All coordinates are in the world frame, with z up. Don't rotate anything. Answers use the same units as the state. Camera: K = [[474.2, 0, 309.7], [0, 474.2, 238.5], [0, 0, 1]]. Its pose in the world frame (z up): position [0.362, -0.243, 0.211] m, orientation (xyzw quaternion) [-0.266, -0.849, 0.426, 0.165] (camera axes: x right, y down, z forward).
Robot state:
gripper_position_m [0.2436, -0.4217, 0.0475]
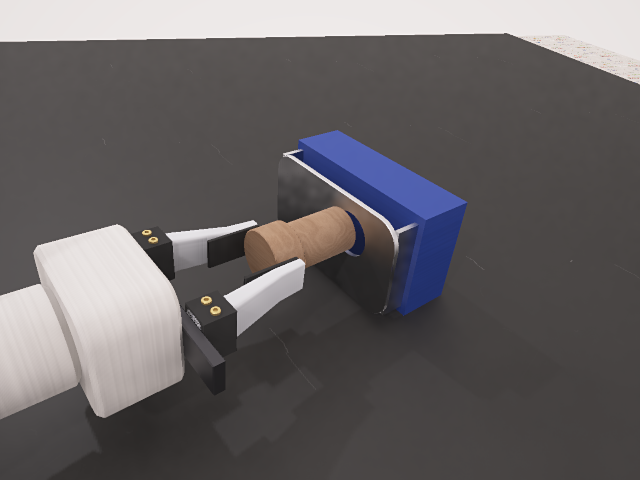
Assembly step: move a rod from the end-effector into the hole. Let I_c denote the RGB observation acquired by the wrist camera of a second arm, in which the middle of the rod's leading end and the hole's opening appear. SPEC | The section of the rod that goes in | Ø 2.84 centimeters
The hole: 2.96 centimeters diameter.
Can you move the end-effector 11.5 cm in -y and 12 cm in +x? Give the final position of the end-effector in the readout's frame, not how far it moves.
[0.3636, -0.5367, 0.0475]
